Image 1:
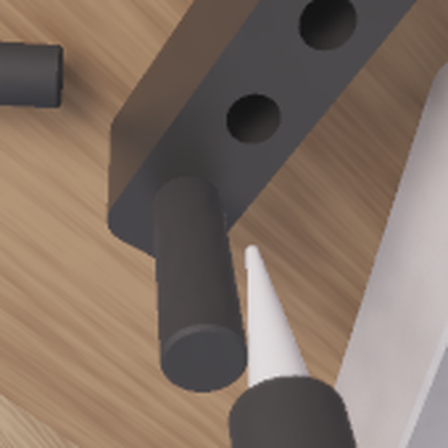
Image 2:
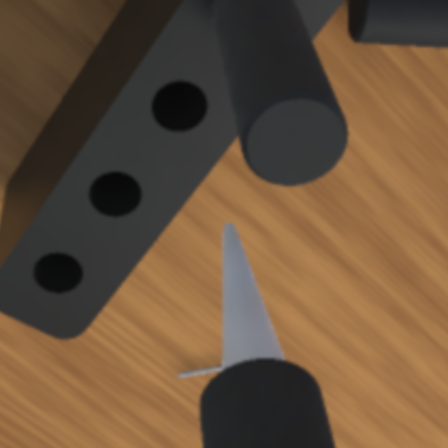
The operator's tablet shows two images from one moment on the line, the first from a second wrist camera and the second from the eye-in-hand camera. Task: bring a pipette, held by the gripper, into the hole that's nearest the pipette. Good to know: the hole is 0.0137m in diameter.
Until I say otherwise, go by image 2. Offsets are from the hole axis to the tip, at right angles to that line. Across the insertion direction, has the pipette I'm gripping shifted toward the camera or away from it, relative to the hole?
It has shifted toward the camera.
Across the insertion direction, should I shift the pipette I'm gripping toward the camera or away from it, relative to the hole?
I should shift it away from the camera.
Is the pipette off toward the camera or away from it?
toward
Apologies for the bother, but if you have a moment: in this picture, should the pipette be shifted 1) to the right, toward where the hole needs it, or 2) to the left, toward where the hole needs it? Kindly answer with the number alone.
2
